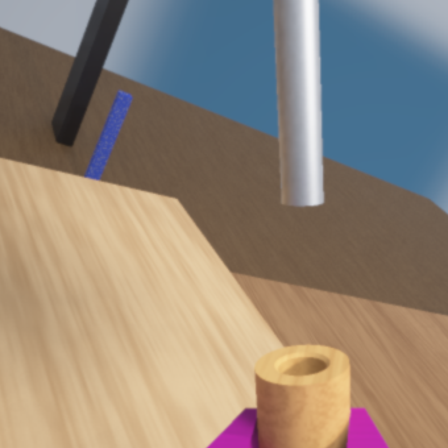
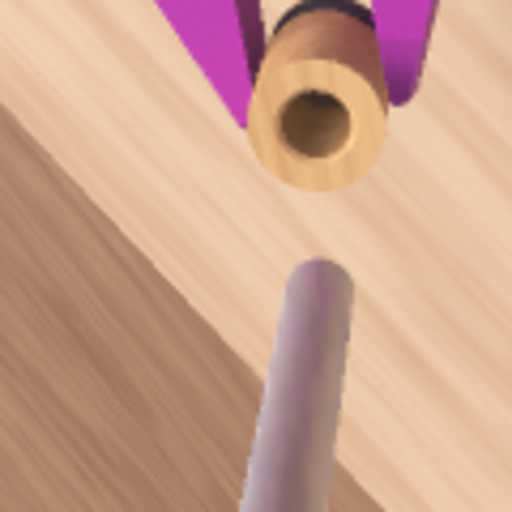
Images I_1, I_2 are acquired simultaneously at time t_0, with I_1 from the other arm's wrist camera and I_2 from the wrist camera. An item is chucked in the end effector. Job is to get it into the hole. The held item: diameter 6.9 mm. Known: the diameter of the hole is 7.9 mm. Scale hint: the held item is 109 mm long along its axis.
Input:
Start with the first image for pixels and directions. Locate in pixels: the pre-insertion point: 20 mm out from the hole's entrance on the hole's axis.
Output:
[298, 243]

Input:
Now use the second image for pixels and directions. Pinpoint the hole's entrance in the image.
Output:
[316, 126]

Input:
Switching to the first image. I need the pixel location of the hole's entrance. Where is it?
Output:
[302, 363]

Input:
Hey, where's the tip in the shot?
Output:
[302, 202]

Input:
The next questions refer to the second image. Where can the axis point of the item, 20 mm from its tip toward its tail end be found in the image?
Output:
[305, 380]

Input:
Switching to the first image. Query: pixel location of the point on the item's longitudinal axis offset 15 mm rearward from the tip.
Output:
[299, 110]

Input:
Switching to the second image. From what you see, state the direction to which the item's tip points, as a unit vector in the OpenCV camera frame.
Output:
[0.00, -0.47, 0.88]

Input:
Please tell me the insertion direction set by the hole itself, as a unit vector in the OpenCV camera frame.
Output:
[0.00, -0.47, 0.88]

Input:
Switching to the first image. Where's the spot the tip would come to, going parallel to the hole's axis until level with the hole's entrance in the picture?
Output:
[307, 342]

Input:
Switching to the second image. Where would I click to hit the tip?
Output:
[320, 290]

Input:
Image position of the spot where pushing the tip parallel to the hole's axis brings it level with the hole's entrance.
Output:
[335, 199]

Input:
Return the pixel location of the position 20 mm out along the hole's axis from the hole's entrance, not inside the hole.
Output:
[302, 192]

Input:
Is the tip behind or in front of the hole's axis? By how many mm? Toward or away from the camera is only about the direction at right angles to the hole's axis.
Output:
8.0 mm behind

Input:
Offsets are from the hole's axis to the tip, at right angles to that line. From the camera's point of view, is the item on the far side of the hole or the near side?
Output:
The far side
